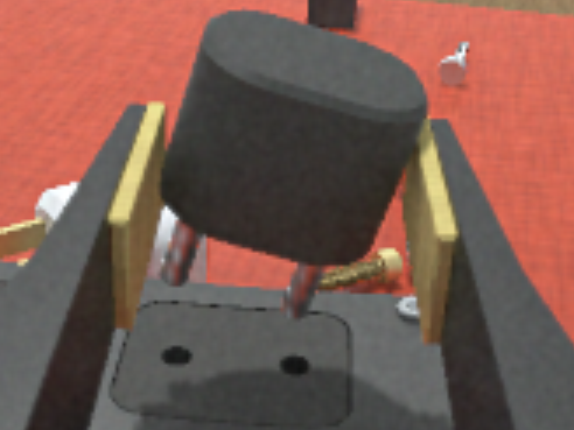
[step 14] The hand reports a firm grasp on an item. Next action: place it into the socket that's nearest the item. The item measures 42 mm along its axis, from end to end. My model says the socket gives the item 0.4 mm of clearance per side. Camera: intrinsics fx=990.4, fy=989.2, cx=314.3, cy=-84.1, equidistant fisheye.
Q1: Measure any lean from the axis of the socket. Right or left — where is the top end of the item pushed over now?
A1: It is pushed over to the right.

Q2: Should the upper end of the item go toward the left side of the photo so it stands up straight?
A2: Yes

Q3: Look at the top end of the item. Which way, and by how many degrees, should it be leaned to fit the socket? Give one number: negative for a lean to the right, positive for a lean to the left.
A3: +15°
